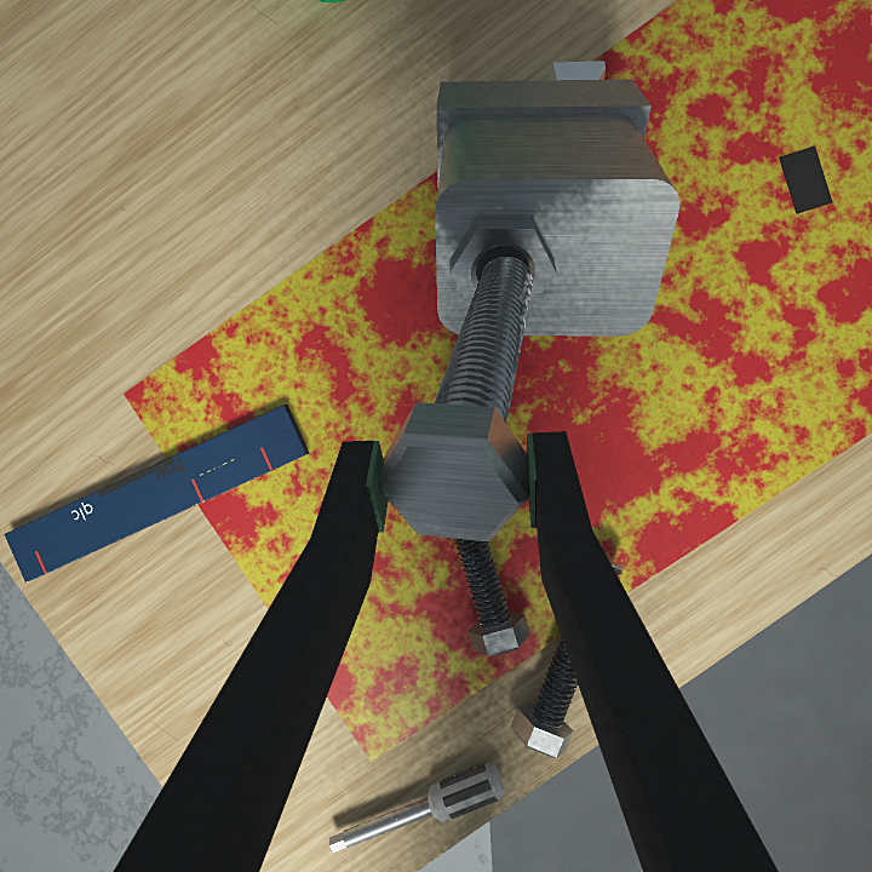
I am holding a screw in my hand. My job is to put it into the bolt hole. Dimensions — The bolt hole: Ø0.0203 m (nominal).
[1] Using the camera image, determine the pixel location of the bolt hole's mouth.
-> (502, 273)
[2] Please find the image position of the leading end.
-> (506, 280)
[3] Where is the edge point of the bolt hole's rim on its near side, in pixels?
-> (501, 248)
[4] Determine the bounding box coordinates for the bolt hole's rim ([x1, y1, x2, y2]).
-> [476, 248, 530, 297]
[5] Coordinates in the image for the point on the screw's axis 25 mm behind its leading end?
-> (498, 311)
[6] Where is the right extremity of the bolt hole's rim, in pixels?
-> (530, 271)
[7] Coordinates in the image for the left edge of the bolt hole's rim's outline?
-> (476, 276)
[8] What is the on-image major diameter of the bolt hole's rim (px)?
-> 54
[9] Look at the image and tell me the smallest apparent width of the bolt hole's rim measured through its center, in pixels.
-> 48
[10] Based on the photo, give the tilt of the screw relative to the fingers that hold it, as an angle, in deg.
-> 10
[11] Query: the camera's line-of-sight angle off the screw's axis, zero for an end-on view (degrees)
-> 24
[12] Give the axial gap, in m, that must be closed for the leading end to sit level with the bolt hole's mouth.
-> 0.0048 m
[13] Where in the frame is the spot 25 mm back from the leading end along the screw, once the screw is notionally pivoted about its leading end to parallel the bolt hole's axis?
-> (509, 317)
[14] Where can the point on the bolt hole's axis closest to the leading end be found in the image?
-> (503, 280)
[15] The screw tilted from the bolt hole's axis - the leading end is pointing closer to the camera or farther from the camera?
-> Farther
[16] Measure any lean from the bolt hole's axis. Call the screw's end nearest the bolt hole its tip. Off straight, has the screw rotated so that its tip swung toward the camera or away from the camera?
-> Away from the camera
